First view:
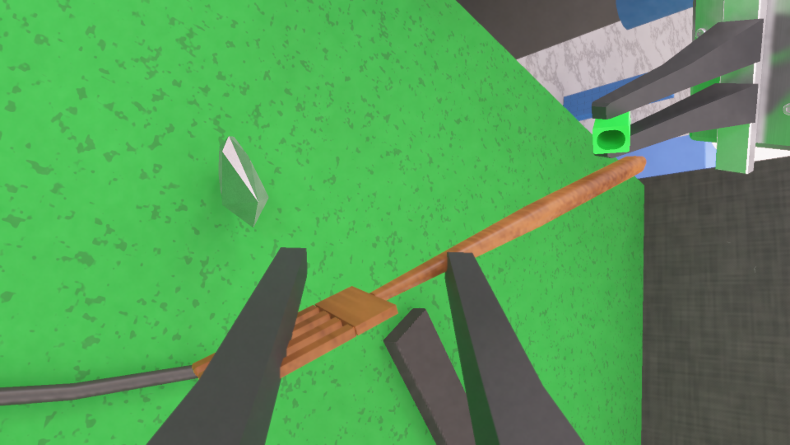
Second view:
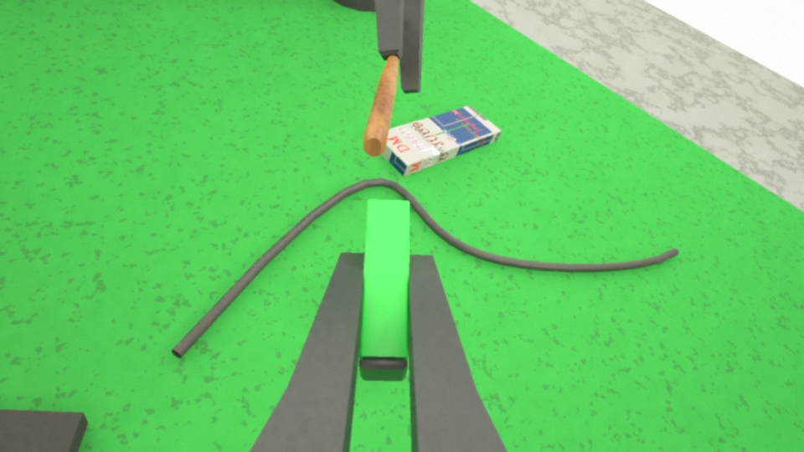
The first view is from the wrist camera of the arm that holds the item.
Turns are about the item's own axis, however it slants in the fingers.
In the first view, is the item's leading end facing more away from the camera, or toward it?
Away
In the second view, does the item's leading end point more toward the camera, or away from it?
Toward
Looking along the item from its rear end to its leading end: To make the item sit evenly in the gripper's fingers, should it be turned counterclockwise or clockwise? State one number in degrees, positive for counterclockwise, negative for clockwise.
-27
